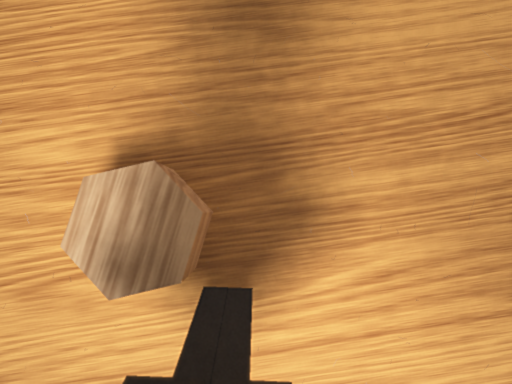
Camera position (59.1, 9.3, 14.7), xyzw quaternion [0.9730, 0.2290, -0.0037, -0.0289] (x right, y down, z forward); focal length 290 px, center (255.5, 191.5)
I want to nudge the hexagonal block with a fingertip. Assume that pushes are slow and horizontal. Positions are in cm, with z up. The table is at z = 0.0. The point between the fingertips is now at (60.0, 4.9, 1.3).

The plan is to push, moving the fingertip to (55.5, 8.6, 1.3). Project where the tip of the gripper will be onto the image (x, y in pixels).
(177, 186)

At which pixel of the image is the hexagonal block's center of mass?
(145, 227)

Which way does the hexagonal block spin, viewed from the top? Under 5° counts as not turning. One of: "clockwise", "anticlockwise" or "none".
anticlockwise
